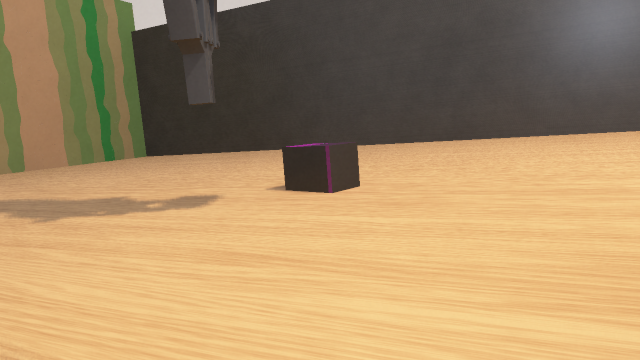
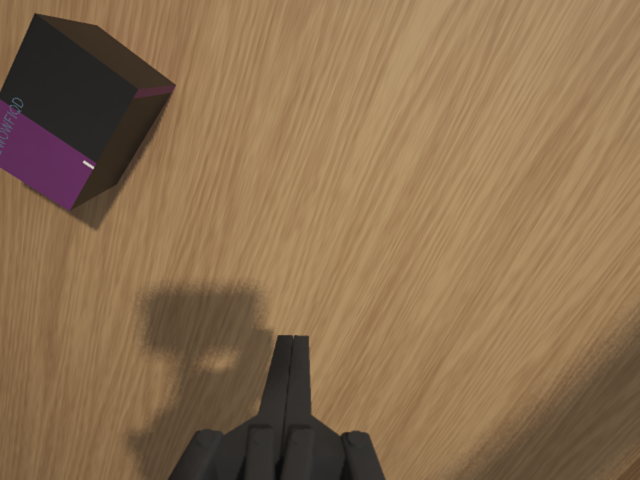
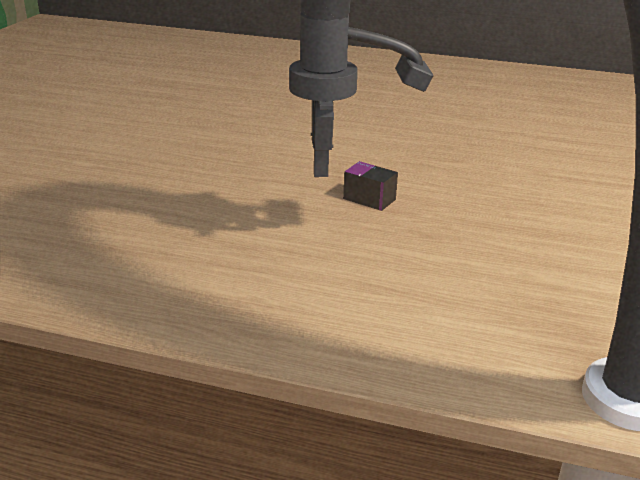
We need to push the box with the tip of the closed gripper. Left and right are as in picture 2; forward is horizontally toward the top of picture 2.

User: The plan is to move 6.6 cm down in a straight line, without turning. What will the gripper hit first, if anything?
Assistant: Nothing
